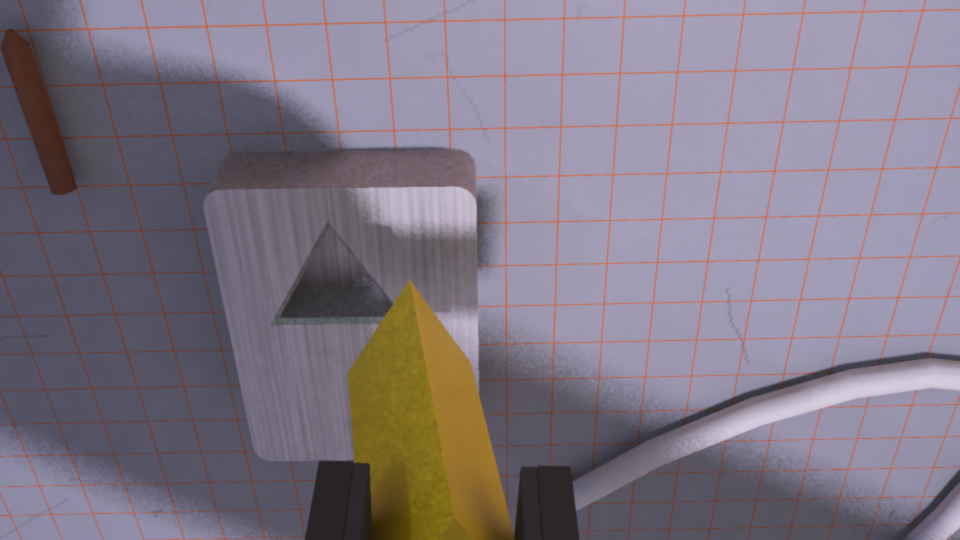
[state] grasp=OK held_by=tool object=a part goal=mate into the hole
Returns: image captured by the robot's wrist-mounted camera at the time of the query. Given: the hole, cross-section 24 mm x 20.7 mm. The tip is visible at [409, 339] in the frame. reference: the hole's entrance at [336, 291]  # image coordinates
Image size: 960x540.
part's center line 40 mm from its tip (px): [440, 517]
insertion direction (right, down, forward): [-0.01, -0.57, 0.82]
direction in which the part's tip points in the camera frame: [-0.17, -0.56, 0.81]
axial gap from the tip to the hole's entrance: 16.3 mm
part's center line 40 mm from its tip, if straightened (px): [394, 520]

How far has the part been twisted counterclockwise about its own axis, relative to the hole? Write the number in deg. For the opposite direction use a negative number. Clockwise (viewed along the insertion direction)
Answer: -3

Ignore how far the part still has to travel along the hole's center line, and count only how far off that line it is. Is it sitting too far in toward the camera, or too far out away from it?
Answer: Too far in toward the camera

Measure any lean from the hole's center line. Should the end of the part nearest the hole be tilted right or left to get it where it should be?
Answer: right

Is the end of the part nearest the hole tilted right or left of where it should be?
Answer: left
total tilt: 9°
